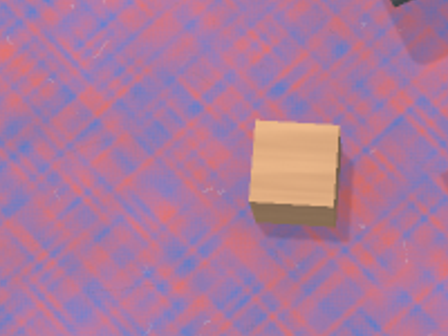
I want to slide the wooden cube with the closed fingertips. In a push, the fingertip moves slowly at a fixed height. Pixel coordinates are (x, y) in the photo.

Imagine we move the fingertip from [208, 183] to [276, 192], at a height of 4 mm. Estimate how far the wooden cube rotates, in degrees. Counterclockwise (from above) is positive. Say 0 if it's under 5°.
23
